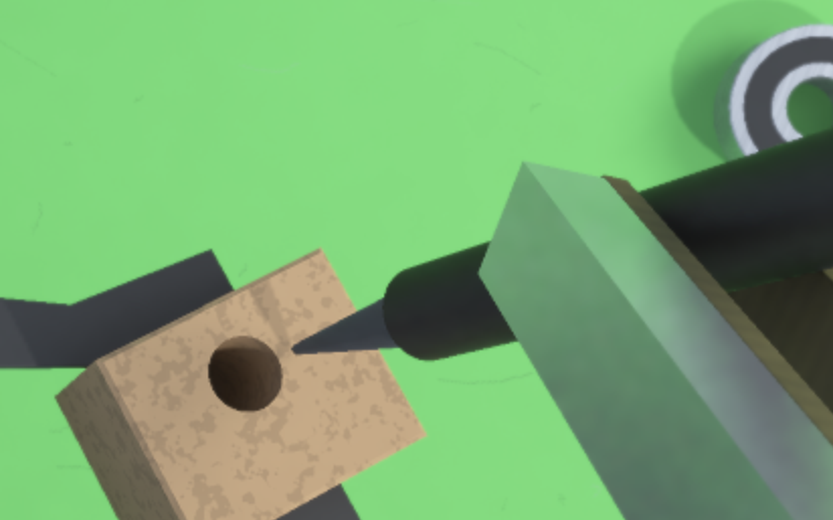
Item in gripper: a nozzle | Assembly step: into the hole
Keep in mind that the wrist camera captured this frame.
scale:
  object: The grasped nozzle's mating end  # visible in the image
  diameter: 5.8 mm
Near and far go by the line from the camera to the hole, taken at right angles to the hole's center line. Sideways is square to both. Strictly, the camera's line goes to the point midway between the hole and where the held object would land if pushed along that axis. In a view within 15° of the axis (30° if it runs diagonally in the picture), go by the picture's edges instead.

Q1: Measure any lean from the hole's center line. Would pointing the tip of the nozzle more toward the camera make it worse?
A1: Yes

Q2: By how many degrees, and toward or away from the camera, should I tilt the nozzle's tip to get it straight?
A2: 8.4 degrees, away from the camera.

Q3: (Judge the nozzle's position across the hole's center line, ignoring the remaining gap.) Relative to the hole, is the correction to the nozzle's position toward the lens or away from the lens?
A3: Toward the lens

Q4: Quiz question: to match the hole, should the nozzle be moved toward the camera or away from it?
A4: Toward it

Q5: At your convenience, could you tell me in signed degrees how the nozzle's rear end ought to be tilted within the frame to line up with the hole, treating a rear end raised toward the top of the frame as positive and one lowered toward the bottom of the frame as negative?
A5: +7.4°

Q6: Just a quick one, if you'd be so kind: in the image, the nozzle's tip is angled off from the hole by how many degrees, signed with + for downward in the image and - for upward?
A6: -7.4°
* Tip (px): (296, 349)
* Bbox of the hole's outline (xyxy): [208, 336, 282, 412]
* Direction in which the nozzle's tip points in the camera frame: [-0.33, 0.23, 0.91]
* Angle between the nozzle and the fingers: 42.6°
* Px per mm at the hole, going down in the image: 9.7
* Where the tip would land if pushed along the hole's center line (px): (292, 351)
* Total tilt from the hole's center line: 11.1°
